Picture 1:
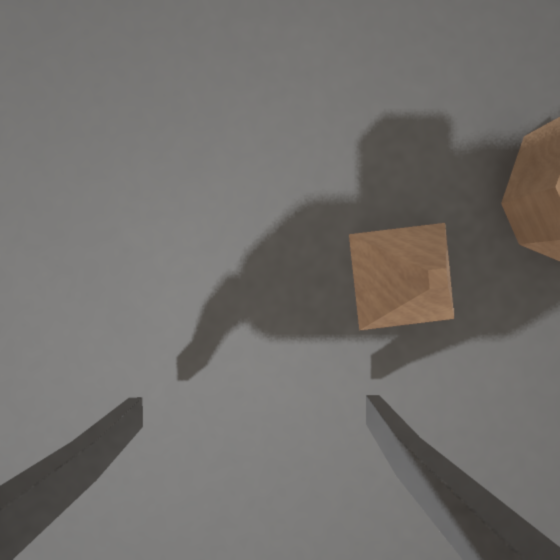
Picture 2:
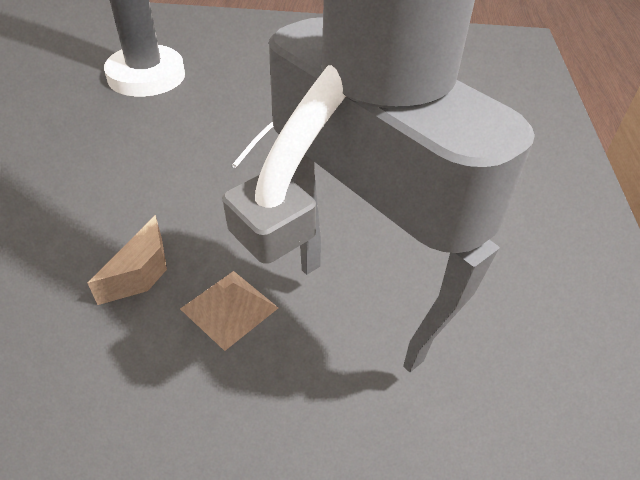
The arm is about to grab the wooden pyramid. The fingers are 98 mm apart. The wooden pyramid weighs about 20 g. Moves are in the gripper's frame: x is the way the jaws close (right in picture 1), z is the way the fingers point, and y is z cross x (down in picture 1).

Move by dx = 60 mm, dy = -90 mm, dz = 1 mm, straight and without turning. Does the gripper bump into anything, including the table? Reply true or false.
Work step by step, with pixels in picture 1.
Path of the gripper's tip: (254, 411) to (391, 205)
Height above the table: 28 mm to 27 mm
After 55 mm, a finger hits the wooden pyramid at (437, 290).
Answer: true
